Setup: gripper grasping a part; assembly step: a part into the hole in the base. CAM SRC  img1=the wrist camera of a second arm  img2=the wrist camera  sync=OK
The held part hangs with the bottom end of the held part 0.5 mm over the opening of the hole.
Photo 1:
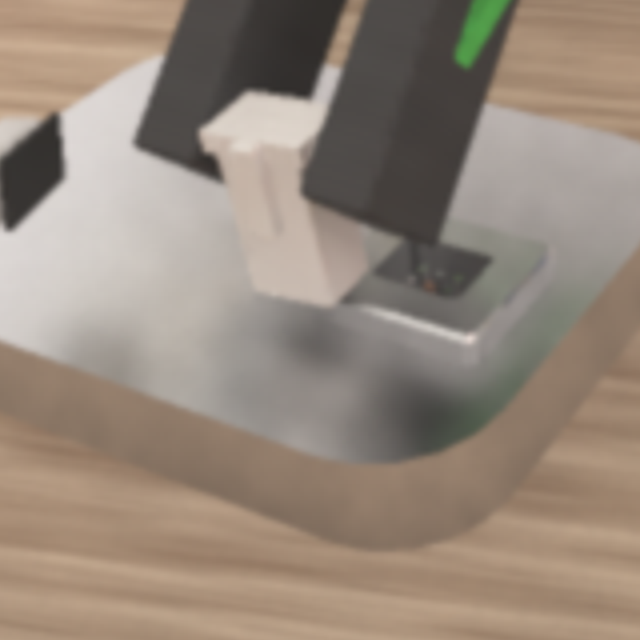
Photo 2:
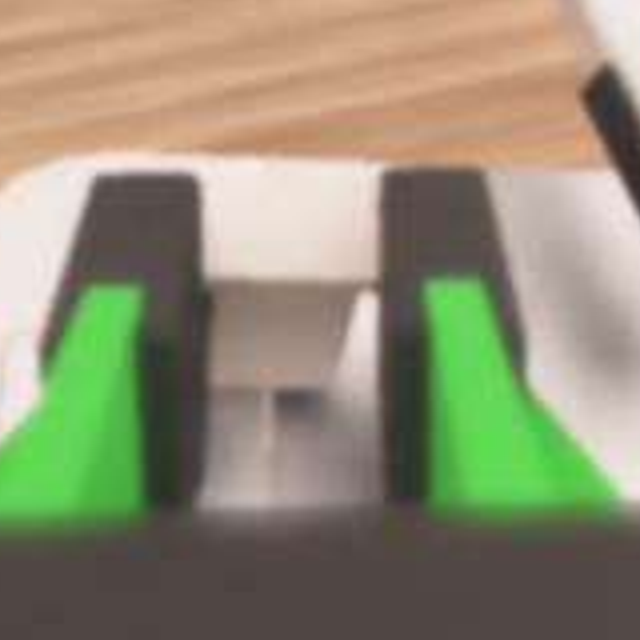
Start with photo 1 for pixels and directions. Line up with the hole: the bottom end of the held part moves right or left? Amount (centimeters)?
right, 1.1 cm
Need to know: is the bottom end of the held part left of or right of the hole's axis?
left
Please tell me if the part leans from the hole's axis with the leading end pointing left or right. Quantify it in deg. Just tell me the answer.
right, 4°
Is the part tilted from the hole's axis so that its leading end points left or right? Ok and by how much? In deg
right, 4°
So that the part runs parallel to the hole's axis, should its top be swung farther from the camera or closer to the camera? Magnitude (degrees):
closer, 1°
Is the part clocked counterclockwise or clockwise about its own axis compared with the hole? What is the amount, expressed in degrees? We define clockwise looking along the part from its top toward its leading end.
counterclockwise, 2°
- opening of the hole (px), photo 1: [433, 266]
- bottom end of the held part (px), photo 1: [312, 280]
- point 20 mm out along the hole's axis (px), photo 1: [411, 81]
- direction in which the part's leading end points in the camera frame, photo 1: [0.12, 0.87, 0.48]
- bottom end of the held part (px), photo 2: [268, 344]
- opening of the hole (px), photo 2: [132, 442]
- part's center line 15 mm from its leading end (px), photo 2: [288, 244]
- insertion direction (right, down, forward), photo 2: [-0.08, 0.43, 0.90]
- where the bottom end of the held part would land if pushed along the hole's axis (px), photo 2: [268, 347]
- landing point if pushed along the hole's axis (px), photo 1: [312, 284]
